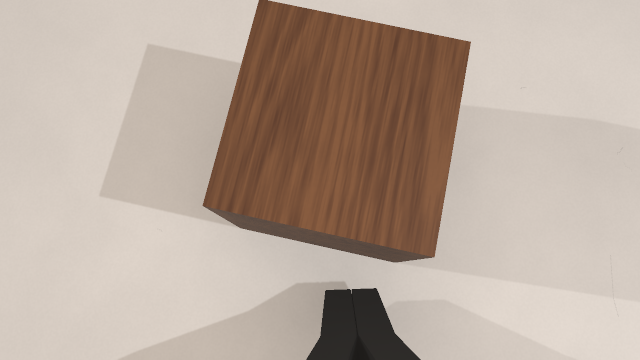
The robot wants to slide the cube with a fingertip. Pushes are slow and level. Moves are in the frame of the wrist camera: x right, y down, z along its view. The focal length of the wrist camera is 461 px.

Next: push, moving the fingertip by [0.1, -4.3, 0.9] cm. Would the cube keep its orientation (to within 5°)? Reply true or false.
false

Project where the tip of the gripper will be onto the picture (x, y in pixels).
[352, 175]

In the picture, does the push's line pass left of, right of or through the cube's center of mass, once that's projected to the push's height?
Right of it

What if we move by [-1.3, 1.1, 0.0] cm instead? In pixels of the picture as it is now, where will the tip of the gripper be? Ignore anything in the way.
[308, 351]

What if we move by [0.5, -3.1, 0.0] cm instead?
[366, 214]
